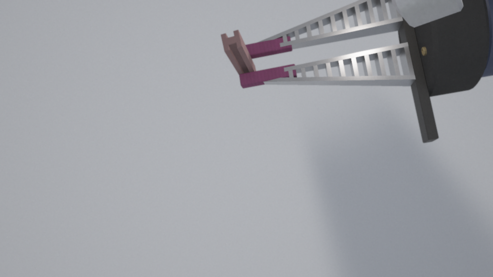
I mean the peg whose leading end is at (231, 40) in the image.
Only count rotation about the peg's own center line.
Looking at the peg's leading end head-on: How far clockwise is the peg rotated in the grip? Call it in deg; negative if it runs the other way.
-4
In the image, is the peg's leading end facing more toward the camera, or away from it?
Toward
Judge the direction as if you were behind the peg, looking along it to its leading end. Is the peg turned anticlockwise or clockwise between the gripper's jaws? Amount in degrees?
4 deg clockwise
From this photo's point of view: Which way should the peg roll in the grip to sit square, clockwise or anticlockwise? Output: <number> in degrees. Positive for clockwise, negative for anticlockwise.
+4
